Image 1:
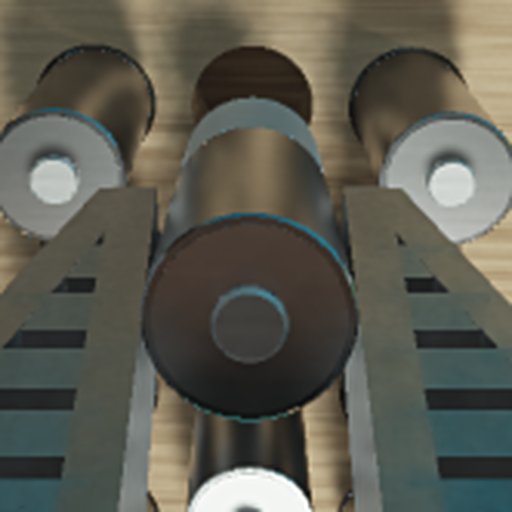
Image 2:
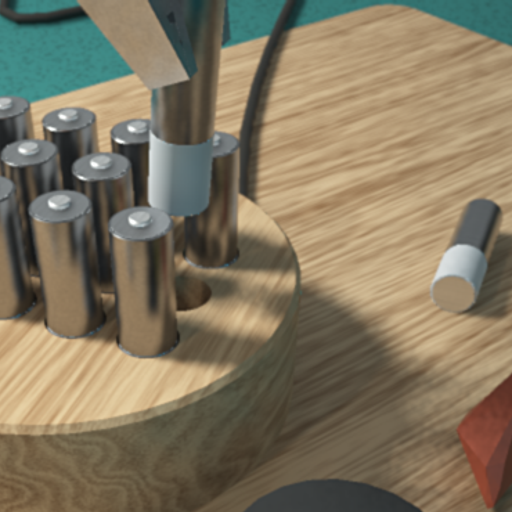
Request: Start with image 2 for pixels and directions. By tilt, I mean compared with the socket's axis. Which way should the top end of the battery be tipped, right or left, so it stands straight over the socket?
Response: It should be tipped left.

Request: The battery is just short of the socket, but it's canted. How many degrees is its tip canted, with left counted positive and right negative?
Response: +4°

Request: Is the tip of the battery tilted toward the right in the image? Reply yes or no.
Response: no

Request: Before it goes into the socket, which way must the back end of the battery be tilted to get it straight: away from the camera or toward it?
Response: The back end must be tilted 2° away from the camera.

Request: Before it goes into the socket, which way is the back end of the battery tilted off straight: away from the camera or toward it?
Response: The back end is tilted 2° toward the camera.
